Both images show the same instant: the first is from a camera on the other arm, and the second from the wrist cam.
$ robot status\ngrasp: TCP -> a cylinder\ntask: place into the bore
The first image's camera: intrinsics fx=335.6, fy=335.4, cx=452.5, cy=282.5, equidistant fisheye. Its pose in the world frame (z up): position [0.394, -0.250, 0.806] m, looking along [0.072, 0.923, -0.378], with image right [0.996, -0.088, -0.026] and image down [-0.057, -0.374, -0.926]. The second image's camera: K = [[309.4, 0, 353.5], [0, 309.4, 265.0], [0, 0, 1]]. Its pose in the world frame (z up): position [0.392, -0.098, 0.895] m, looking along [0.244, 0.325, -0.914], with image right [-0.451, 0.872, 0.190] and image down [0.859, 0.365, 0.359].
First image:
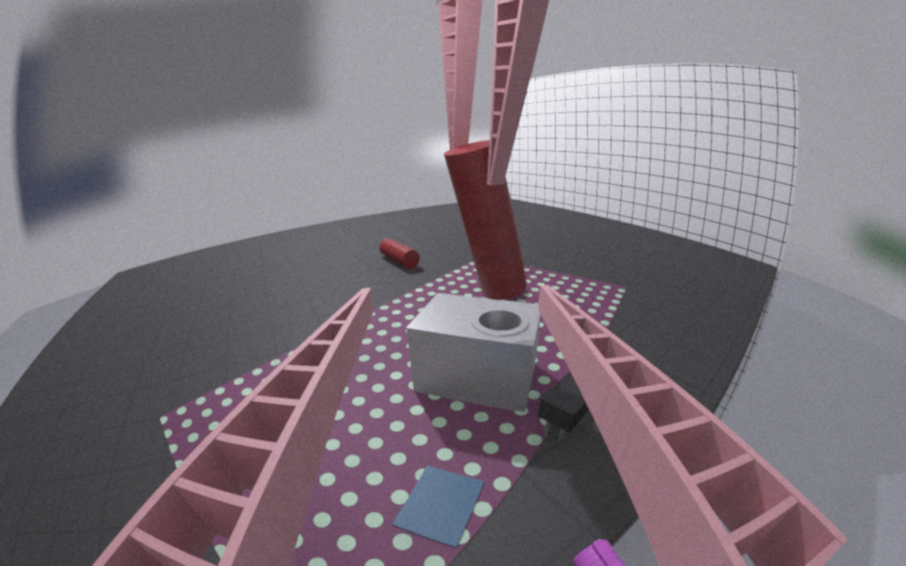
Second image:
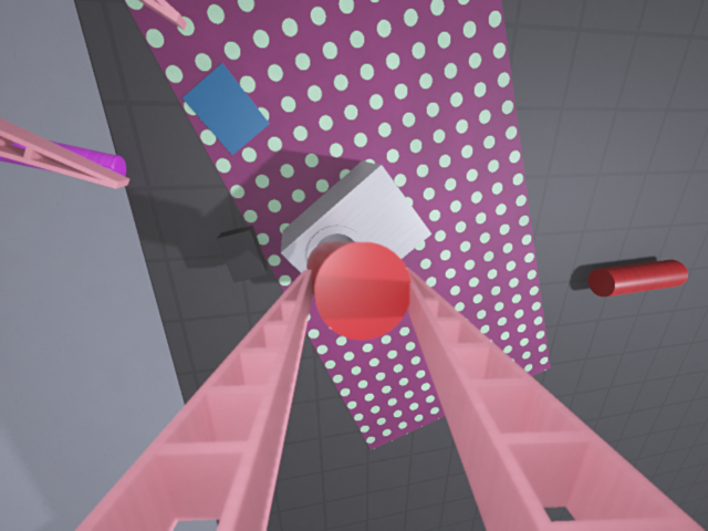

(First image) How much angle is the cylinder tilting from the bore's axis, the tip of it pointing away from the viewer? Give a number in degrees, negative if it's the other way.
11
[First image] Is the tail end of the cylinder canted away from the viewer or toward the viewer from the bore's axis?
Toward
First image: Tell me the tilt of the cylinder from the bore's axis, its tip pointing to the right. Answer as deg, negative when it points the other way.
12
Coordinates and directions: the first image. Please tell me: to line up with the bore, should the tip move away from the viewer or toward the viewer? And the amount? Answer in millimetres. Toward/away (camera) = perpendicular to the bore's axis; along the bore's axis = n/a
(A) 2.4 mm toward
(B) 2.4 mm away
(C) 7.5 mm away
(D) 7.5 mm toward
C
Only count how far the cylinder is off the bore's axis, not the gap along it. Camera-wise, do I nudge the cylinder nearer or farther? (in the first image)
farther
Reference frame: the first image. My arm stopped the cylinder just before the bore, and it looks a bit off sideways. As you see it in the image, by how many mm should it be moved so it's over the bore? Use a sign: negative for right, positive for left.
+1.9 mm
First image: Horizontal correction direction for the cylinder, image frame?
left
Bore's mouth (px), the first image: x=500, y=319
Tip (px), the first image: x=504, y=286
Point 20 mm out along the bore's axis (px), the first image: x=501, y=295
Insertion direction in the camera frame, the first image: [0.03, 0.93, 0.38]
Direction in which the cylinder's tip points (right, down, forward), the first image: [0.26, 0.82, 0.51]
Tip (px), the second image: x=332, y=266
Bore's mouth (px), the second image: x=336, y=255
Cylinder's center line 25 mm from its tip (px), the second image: x=337, y=270
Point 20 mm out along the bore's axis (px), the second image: x=341, y=265
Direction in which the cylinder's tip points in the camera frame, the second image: [-0.18, -0.08, 0.98]
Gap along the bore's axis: 30.0 mm
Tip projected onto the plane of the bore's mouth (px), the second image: x=326, y=251
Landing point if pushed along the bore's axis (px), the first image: x=502, y=325
